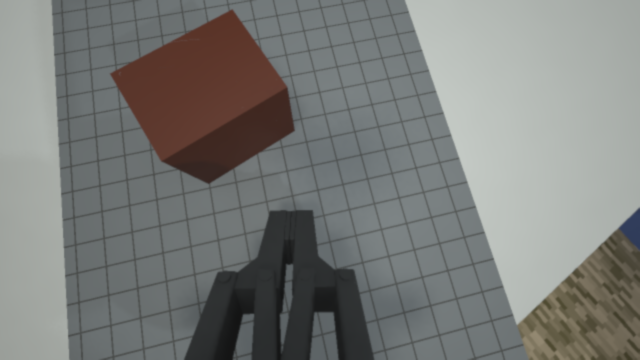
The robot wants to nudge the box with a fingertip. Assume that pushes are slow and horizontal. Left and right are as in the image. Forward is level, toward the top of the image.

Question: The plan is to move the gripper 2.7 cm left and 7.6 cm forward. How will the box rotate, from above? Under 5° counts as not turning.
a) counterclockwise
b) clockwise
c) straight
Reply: a

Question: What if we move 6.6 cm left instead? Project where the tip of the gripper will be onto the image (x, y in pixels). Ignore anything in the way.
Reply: (160, 223)
